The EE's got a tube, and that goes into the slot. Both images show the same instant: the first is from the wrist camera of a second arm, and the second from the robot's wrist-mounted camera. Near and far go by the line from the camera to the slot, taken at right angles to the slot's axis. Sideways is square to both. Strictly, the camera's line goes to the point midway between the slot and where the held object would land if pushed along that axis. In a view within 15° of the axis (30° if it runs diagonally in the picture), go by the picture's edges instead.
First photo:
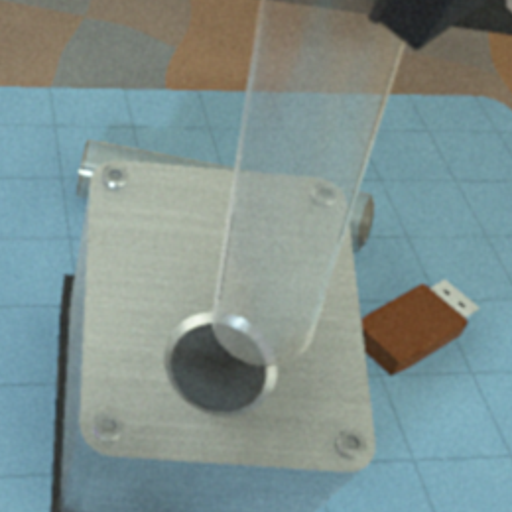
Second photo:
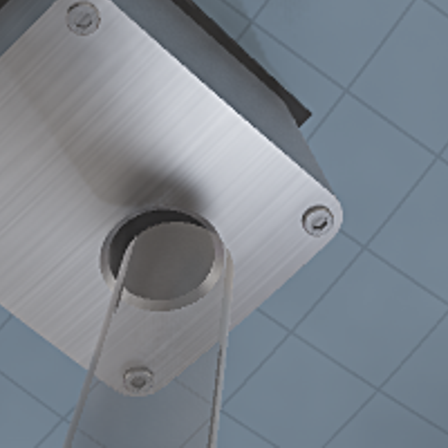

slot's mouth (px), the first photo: (220, 363)
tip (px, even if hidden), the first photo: (261, 325)

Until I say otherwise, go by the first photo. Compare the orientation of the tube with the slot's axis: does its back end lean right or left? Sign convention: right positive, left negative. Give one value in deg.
-9
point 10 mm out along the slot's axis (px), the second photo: (165, 285)
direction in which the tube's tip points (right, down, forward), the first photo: [0.02, 0.58, 0.81]

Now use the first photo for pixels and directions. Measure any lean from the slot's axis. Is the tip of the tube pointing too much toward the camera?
Yes

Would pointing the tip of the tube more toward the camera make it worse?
Yes
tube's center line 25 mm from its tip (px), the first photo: (280, 245)
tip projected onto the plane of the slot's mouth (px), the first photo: (245, 354)

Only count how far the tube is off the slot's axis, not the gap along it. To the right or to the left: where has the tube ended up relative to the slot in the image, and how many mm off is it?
To the right, 4 mm

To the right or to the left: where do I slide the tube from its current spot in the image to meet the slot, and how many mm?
To the left, 4 mm

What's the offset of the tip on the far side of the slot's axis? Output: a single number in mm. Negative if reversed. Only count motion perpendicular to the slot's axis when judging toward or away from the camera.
+5

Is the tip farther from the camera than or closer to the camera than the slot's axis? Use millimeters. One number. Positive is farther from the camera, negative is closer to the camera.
+5
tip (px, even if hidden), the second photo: (178, 267)
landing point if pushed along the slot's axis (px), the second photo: (173, 234)
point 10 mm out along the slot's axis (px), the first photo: (231, 341)
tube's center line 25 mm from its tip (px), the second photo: (163, 342)
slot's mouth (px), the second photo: (162, 259)
